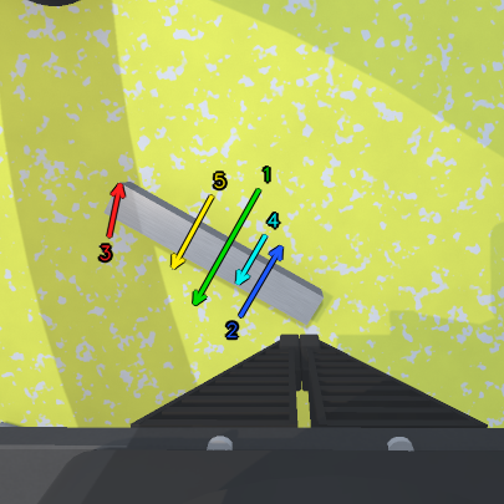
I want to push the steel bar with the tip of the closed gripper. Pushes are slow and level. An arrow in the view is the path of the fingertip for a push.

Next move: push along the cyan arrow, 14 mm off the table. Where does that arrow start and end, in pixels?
From (264, 236) to (238, 282)

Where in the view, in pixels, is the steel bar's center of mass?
(218, 252)

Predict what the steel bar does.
It slides, and turns clockwise by about 20° (seen from above).
